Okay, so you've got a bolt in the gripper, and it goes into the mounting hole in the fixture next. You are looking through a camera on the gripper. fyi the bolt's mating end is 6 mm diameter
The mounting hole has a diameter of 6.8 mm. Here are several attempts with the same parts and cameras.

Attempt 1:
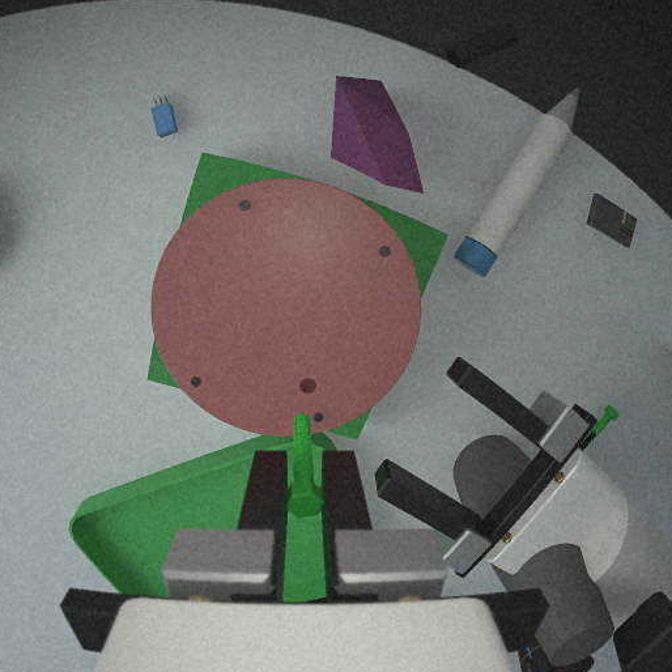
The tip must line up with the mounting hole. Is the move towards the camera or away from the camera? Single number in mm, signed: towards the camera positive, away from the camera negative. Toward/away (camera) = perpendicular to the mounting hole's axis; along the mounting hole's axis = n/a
3.2
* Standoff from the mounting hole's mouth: 23.4 mm

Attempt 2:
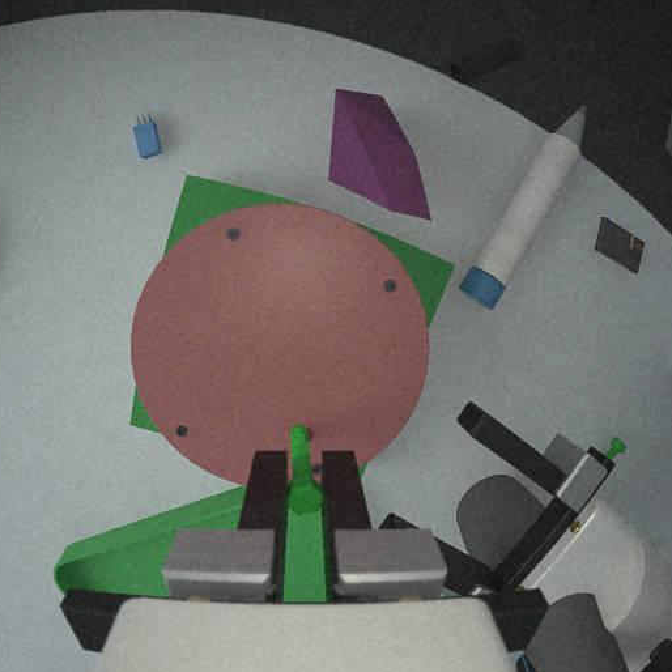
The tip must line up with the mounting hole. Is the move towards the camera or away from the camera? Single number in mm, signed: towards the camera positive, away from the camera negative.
-2.4
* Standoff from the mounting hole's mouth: 0.9 mm

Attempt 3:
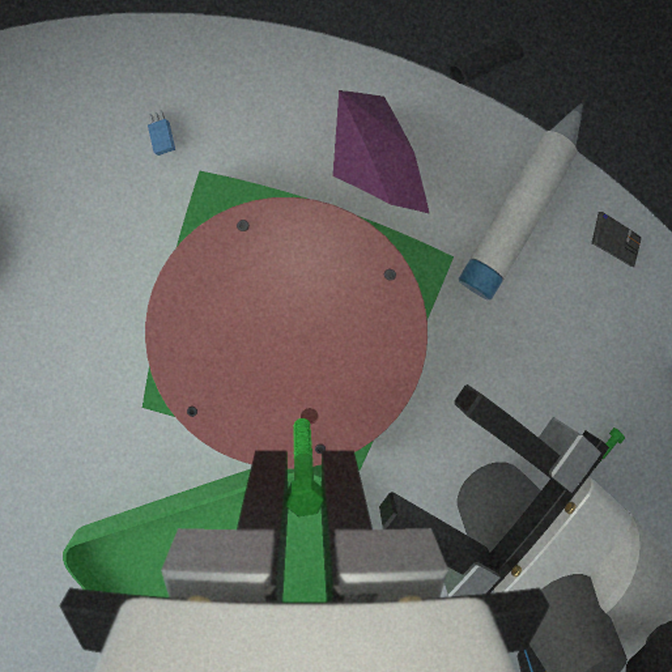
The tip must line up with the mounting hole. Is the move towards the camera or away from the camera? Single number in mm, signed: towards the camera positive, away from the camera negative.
-1.6
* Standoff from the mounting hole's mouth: 11.2 mm

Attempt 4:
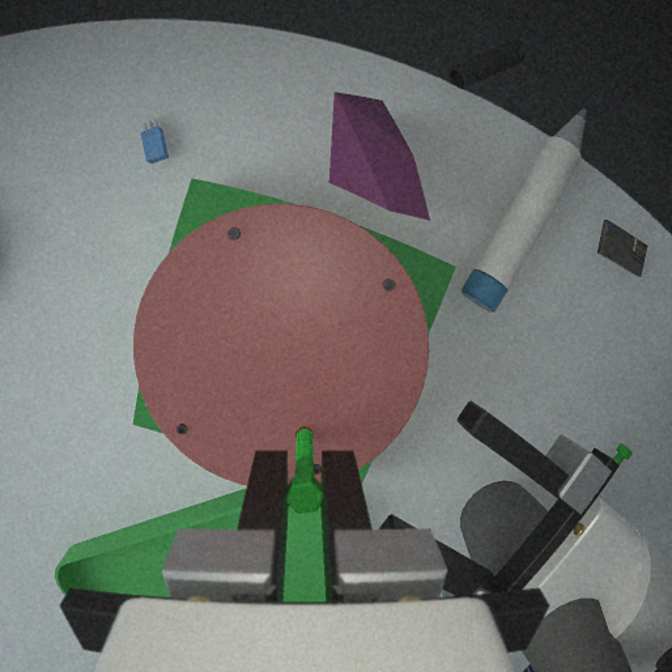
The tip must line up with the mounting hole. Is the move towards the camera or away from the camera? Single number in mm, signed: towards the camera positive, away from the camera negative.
0.0
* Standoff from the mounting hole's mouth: 1.0 mm

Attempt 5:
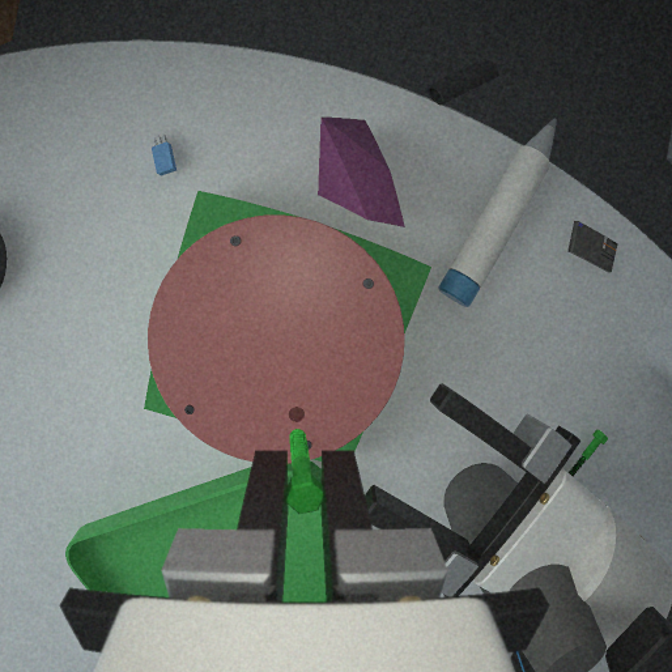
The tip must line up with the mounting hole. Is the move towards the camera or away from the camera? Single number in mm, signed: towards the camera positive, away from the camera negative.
-1.0
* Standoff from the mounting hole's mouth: 24.2 mm

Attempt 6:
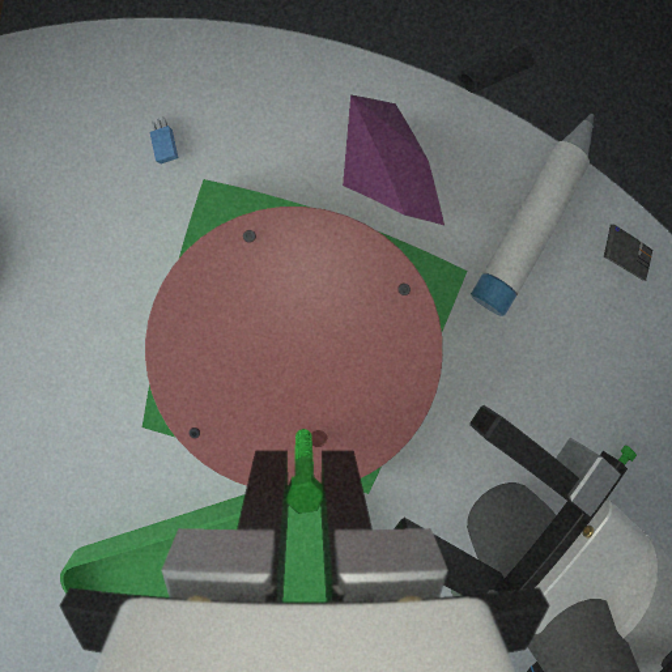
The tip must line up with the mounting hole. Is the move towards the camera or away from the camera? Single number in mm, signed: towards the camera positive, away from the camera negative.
-1.4
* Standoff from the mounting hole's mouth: 0.2 mm
